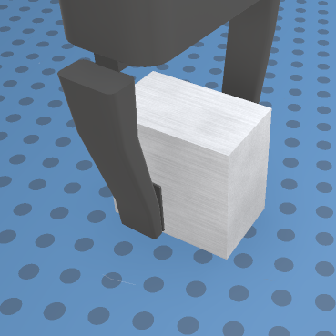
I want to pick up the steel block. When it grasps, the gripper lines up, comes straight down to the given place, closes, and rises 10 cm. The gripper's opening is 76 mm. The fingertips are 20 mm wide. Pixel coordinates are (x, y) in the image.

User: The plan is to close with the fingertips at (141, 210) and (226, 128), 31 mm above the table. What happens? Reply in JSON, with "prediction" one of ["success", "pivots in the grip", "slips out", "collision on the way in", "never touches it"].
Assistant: {"prediction": "success"}
